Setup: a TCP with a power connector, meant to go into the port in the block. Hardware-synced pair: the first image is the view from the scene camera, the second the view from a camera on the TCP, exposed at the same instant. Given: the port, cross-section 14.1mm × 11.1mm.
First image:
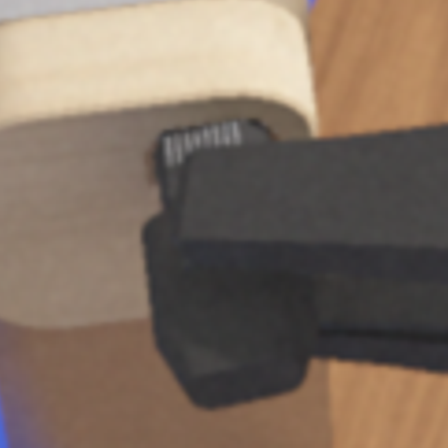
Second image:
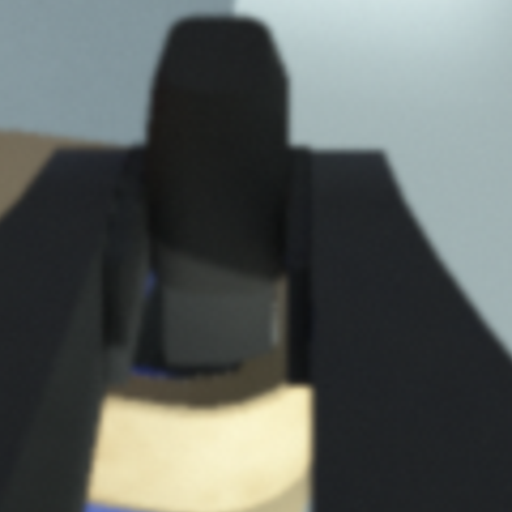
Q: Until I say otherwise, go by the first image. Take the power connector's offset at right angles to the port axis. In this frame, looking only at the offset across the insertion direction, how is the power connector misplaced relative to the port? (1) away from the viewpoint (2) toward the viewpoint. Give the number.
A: 2
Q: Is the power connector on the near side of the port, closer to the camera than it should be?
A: Yes
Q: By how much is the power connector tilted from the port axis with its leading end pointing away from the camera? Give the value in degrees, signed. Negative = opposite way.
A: 0
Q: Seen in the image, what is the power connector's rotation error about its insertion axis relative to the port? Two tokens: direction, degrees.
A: anticlockwise 12
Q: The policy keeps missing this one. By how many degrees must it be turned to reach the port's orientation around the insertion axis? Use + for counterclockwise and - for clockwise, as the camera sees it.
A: -12°
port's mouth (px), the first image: (212, 150)
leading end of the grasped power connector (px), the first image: (211, 146)
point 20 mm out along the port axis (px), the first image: (232, 301)
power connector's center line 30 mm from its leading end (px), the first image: (242, 376)
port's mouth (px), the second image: (188, 328)
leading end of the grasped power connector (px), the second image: (222, 322)
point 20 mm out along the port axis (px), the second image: (184, 161)
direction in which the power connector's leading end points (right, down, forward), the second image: [-0.01, 0.83, 0.57]
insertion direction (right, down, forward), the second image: [-0.01, 0.83, 0.57]
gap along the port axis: 1.3 mm
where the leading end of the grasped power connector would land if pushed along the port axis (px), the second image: (222, 333)
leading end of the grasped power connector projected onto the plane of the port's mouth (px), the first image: (210, 136)
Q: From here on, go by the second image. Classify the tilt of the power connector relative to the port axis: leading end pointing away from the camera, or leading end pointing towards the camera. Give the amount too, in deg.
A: 0°
